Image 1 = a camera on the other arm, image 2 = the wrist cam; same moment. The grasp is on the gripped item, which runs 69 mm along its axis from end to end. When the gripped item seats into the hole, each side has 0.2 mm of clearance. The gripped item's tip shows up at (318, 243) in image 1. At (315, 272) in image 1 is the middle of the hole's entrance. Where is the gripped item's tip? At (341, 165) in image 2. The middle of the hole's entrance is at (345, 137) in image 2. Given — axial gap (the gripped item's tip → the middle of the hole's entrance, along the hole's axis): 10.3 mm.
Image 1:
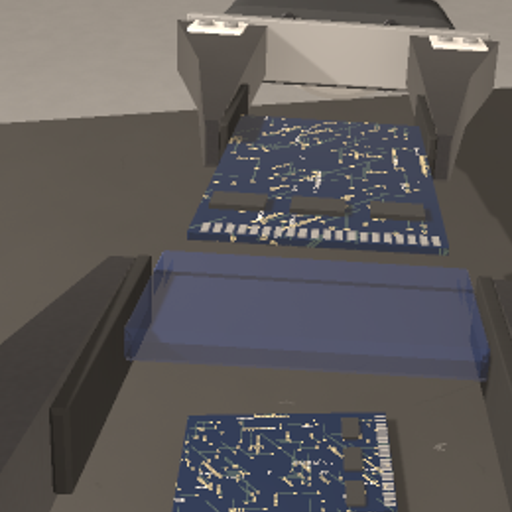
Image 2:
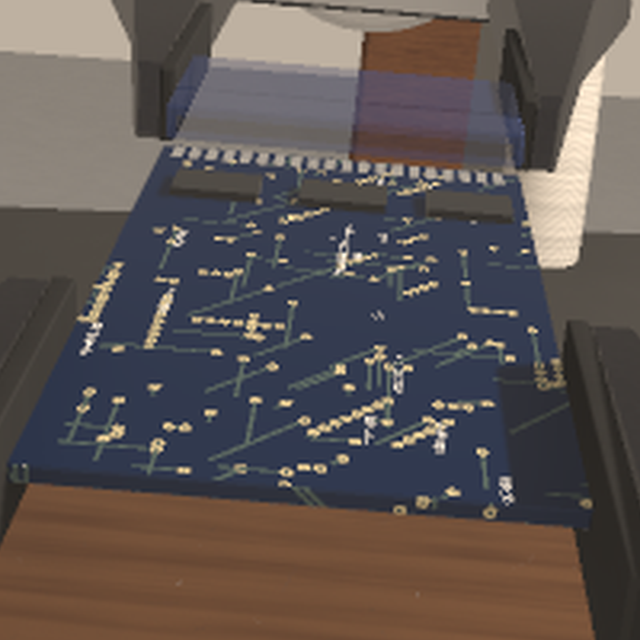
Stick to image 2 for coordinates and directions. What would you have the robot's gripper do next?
It's lined up and straight, so push it straight in.
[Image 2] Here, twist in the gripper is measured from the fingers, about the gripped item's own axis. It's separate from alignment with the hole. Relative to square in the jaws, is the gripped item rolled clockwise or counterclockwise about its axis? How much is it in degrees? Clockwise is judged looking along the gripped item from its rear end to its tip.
0.0 degrees
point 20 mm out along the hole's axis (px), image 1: (320, 220)
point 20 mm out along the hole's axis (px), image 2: (337, 195)
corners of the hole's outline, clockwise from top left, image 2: (176, 115), (514, 144), (512, 158), (176, 130)
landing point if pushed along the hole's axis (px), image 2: (345, 137)
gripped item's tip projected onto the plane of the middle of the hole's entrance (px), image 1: (315, 272)
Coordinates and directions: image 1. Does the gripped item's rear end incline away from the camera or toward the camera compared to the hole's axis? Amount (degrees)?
0.0 degrees
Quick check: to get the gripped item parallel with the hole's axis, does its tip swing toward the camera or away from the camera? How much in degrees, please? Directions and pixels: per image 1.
0.0 degrees
